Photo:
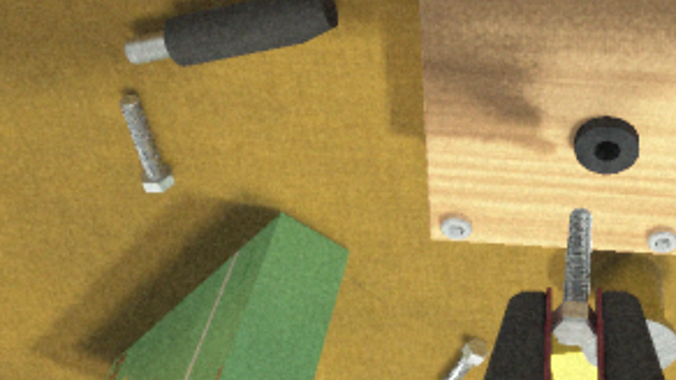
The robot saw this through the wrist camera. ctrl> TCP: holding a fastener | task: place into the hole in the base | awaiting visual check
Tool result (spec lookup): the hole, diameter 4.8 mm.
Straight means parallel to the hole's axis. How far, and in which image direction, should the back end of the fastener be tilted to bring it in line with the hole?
2° to the right
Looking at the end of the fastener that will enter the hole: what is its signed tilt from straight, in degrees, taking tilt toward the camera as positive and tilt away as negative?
-4°
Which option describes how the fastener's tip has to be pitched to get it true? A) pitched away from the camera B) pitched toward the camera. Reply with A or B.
B
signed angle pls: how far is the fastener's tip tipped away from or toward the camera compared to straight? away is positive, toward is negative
+4°
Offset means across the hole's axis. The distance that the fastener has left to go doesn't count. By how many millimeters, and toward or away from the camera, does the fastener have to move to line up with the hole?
4.1 mm toward the camera.
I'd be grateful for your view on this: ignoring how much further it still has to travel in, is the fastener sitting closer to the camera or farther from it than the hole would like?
farther
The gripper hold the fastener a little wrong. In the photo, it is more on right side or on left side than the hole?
Left side
